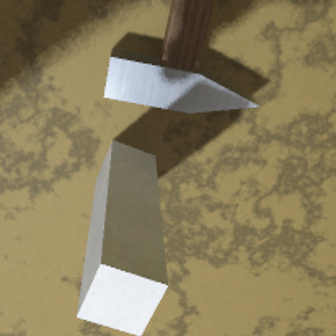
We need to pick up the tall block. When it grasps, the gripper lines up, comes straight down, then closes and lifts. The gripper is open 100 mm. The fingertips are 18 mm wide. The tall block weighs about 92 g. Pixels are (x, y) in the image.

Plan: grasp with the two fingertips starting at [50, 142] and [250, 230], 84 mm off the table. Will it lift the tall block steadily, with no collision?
No
